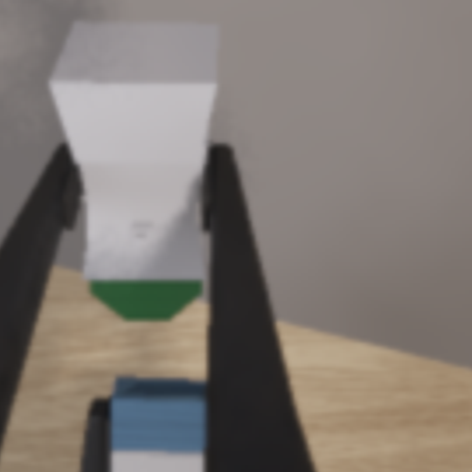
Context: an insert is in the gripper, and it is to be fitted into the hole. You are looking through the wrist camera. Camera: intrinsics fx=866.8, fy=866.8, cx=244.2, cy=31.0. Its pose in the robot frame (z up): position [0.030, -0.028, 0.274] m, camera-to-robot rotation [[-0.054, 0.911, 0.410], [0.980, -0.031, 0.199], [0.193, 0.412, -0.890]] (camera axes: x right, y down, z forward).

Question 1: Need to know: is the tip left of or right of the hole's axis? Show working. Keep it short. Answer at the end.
Tip at [147, 319], hole at [176, 389]
Gap along the axis ≈ 17.1 mm
Pushed straight in, it lands at [147, 404]
Its miss has a component of 28.9 px left
Scale that way ≈ 6.16 px/mm
Offset = 28.9 / 6.16 = 4.7 mm
Final answer: left
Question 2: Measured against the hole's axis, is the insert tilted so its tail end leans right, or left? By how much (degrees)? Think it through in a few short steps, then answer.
Tip at [147, 319]
30 mm back along its center line: [143, 151]
If it were straight, that would be at [148, 149]
The difference has a component of 5.5 px left
At about 7.17 px/mm, that's 5.5 / 7.17 = 0.8 mm
Its tail end leans asin(0.8 / 30) = 2° that way, so its tip points right
Final answer: left, 2°
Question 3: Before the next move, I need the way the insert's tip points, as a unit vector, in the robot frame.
[1.00, 0.03, 0.02]
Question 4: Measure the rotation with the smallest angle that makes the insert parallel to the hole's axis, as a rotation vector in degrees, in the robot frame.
[0, -1, -2]
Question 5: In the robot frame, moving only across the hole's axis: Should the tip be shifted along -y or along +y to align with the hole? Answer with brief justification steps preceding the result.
Move right ≈ 4.7 mm, along [0.00, 0.99, 0.12]
Move farther from the camera ≈ 3.1 mm, along [0.04, 0.12, -0.99]
y: 4.7 × 0.99 + 3.1 × 0.12 = 5.0 mm
Final answer: +y
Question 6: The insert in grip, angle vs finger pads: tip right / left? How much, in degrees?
0°
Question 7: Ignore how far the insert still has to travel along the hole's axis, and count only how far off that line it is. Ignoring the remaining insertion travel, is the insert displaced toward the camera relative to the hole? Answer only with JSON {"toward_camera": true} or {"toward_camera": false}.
{"toward_camera": true}
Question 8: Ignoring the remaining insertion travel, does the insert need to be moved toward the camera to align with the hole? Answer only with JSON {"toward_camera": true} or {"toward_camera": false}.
{"toward_camera": false}
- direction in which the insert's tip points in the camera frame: [-0.02, 0.92, 0.40]
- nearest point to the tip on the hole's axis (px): [178, 305]
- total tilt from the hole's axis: 2°
